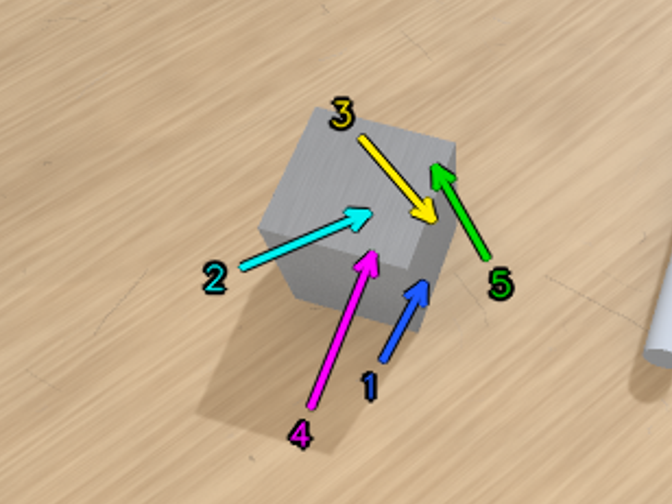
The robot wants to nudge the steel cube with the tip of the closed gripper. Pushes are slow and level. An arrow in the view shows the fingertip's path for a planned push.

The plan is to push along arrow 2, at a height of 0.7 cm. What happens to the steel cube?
It slides, and turns clockwise by about 25° (seen from above).
